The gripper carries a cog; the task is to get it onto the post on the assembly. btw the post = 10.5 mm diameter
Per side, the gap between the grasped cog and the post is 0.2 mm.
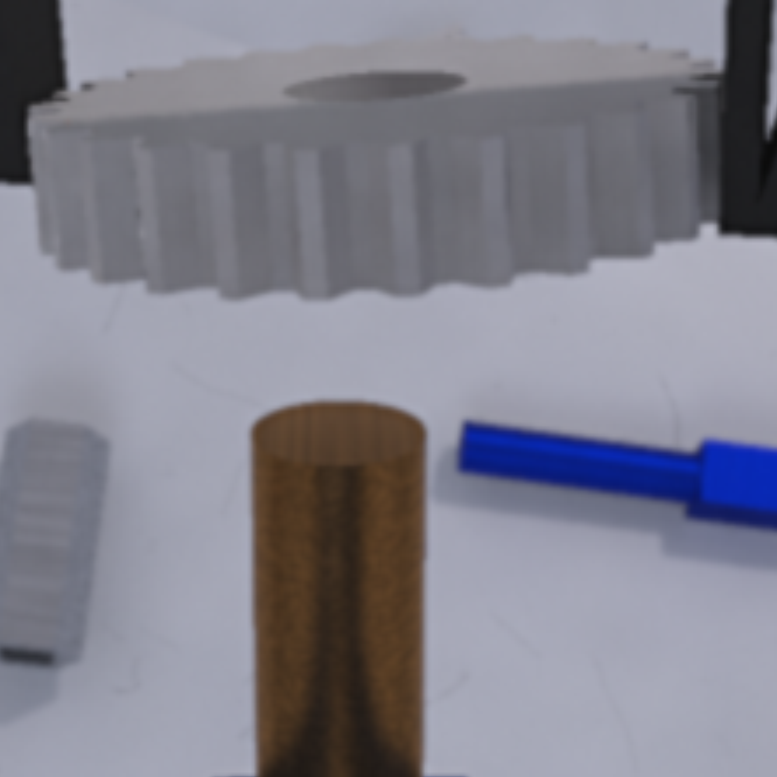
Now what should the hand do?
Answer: Tilt the cog's tail end 4° right and 4° toward the camera, pivoting on its leading end. Shift the cog 2.6 mm left and 4.9 mm toward the camera. Then slide it straight on.
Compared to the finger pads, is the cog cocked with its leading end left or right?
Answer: right
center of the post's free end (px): [338, 431]
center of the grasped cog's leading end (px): [382, 215]
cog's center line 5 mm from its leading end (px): [377, 133]
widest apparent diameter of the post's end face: 176 px
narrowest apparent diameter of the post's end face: 65 px
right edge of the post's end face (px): [427, 431]
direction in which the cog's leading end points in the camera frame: [0.06, 0.97, 0.22]
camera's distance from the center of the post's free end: 13.7 cm
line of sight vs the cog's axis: 78°
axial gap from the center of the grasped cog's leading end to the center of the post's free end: 11.9 mm
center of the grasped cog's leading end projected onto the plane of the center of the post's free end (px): [382, 402]
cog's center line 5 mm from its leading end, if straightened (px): [383, 134]
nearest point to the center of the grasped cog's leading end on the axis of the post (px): [337, 239]
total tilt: 6°
